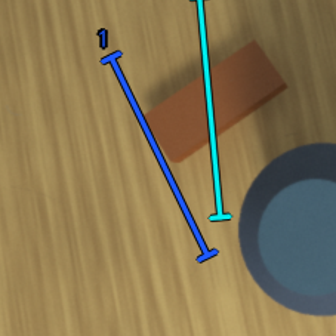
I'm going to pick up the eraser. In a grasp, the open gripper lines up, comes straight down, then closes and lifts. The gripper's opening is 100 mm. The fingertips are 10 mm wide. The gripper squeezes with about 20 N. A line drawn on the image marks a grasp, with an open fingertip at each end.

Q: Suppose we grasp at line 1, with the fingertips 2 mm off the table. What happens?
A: A finger catches its edge, and pushes it aside.
